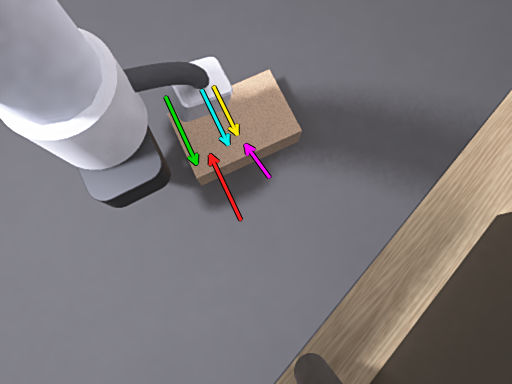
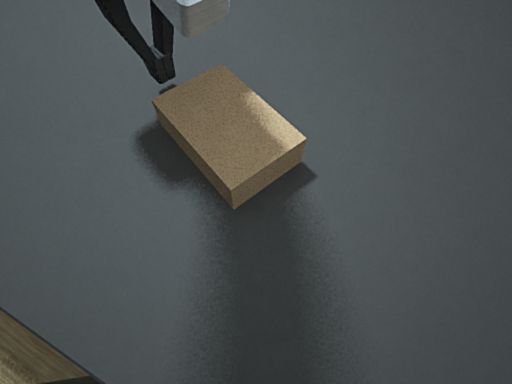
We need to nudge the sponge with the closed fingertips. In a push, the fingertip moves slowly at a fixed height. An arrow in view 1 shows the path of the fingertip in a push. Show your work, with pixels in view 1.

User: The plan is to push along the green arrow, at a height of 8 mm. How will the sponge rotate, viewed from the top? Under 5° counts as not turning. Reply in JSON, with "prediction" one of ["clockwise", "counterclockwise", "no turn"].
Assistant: Center of mass: (235, 128)
Path: (165, 97) to (196, 163)
Looking along the push, its line passes 48 mm right of the center of mass.
Pushing on the right turns it counterclockwise.
Answer: {"prediction": "counterclockwise"}
